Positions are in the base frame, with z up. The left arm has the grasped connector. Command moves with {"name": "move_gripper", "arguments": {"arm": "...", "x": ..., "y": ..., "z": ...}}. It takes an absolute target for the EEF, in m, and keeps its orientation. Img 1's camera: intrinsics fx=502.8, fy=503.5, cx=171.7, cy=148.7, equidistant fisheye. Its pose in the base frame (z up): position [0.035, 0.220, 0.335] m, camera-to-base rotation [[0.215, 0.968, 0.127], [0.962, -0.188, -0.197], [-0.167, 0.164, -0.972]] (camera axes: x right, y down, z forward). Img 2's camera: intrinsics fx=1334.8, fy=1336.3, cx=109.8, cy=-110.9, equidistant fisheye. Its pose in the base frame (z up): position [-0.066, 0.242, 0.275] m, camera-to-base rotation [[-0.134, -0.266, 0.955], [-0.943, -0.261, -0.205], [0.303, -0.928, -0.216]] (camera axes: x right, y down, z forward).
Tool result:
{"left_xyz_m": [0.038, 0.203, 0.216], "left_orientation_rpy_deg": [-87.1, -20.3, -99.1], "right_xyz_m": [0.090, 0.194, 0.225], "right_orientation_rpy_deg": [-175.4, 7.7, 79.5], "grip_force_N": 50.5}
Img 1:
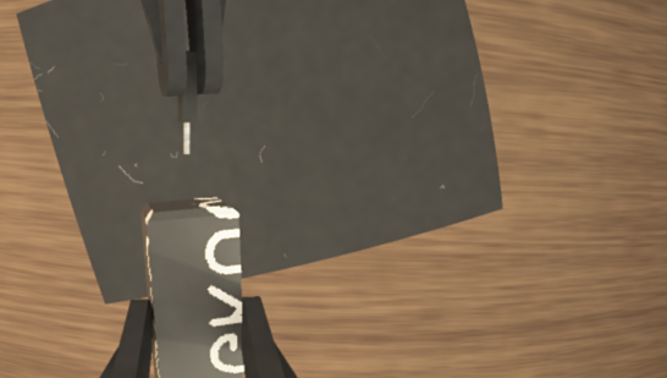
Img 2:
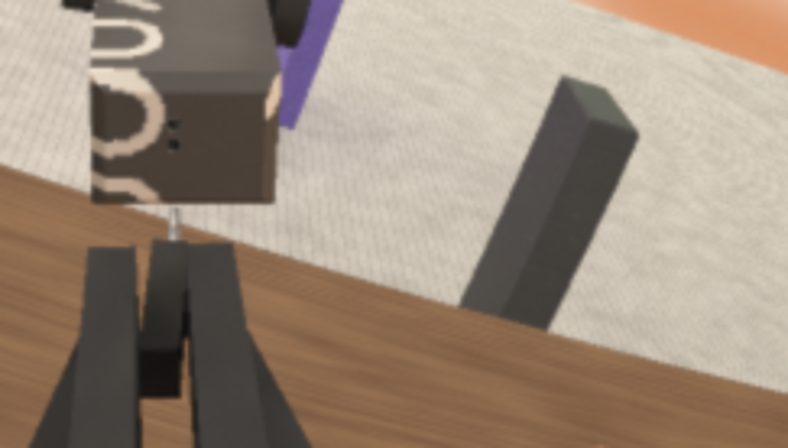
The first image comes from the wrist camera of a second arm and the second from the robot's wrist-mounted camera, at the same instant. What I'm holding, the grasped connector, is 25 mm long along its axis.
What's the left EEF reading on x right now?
0.038 m
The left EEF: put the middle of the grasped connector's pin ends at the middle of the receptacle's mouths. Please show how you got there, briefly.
Now at [0.038, 0.203, 0.216]
Move by [0.011, 0.000, 0.005]
x: 0.038 + 0.011 = 0.049
y: 0.203 + 0.000 = 0.203
z: 0.216 + 0.005 = 0.221
Final answer: {"name": "move_gripper", "arguments": {"arm": "left", "x": 0.049, "y": 0.203, "z": 0.221}}
